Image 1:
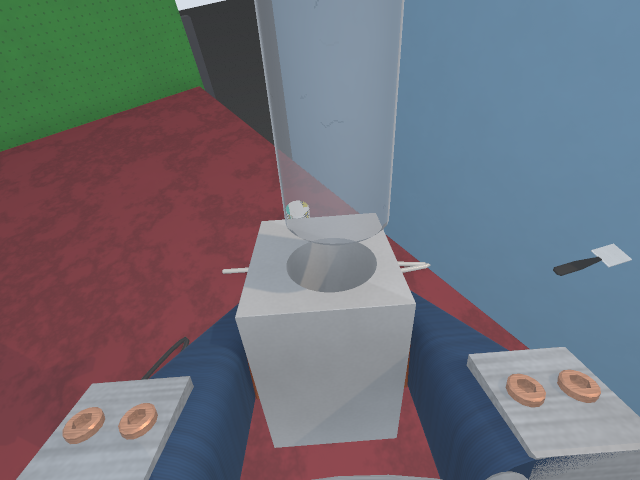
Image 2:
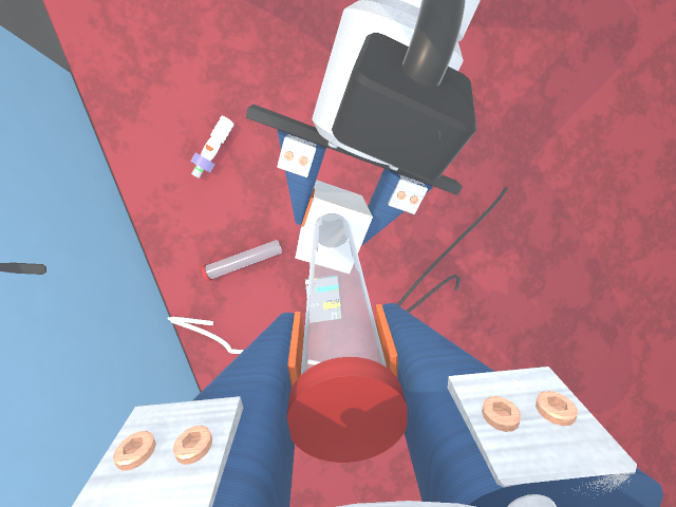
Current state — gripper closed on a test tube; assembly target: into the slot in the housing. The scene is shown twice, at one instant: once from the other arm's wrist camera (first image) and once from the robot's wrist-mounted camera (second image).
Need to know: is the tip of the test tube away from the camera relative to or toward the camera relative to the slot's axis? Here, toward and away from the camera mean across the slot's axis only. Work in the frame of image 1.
Toward
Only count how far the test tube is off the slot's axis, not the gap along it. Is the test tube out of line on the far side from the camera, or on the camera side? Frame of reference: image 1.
On the camera side, 3.6 mm.
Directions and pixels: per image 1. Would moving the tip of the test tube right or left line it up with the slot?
Left
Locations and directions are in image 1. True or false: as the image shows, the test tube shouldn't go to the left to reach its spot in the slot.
False
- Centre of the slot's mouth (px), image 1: (331, 261)
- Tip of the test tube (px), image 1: (336, 220)
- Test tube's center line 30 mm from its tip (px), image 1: (330, 40)
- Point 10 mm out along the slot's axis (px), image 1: (329, 224)
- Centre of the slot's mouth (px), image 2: (331, 230)
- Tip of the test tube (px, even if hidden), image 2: (332, 232)
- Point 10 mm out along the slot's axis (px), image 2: (332, 237)
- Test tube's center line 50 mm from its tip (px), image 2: (335, 275)
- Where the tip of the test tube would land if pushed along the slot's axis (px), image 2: (331, 224)
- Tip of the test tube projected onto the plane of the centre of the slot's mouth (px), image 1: (338, 270)
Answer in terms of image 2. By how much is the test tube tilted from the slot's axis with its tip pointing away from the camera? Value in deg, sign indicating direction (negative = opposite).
0
